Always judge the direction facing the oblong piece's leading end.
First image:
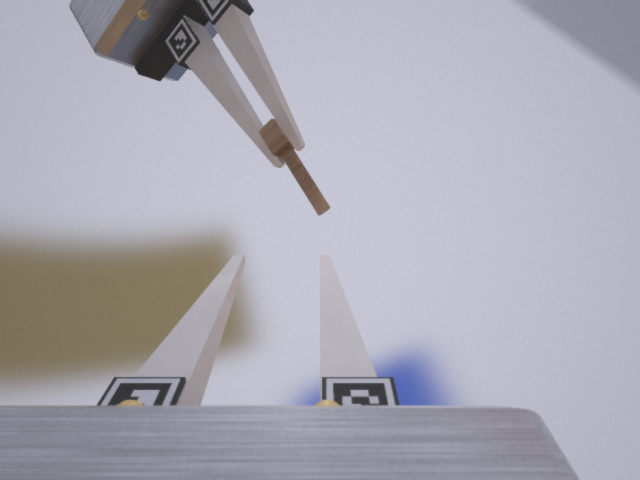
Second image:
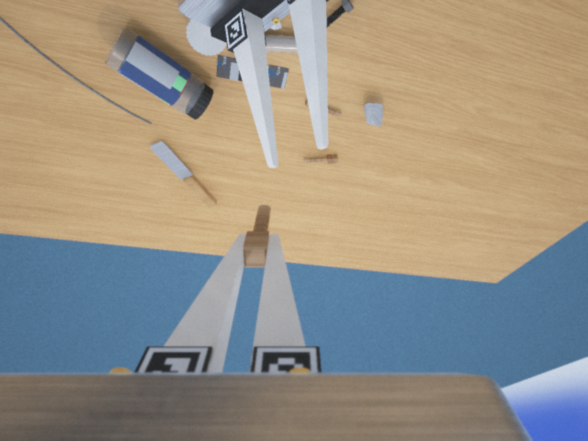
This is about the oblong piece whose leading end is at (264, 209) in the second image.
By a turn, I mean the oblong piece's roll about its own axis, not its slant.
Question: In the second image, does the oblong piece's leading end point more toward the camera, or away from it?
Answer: Away
